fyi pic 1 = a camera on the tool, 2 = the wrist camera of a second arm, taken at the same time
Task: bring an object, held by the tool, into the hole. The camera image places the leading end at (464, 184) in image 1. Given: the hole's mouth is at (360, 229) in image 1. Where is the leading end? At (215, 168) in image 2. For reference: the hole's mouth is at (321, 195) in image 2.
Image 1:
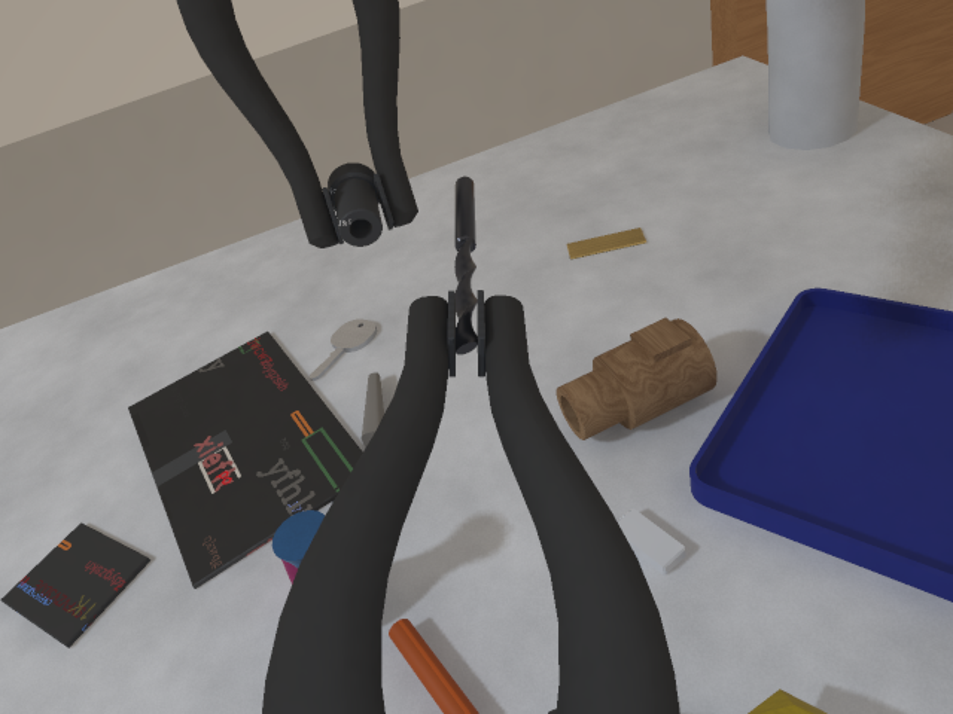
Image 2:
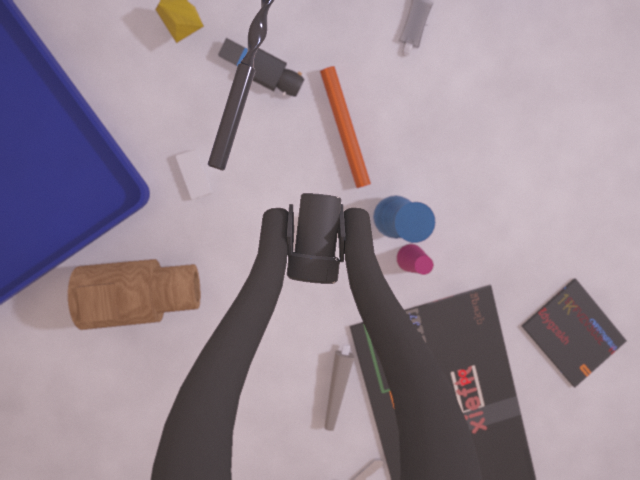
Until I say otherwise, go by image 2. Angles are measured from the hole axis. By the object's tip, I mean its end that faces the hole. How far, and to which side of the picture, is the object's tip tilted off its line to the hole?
11° to the left

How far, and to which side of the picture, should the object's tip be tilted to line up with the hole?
11° to the right

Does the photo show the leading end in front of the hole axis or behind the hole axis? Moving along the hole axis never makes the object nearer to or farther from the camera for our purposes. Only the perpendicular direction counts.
In front

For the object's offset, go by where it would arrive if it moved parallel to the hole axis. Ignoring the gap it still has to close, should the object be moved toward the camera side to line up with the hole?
No

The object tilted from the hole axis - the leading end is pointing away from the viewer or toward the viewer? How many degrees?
3° away

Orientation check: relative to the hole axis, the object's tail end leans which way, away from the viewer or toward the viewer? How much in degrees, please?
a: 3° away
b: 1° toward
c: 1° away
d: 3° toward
d
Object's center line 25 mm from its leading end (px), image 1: (465, 238)
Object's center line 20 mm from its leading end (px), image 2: (238, 95)
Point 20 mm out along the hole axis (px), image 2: (329, 125)
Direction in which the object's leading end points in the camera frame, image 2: [-0.30, 0.95, 0.02]
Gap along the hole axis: 3.3 mm
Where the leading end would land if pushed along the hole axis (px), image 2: (214, 181)
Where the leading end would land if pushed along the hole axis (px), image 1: (462, 177)

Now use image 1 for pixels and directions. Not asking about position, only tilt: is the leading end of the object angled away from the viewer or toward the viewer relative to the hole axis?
Away

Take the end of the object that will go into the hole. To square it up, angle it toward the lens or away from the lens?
Toward the lens
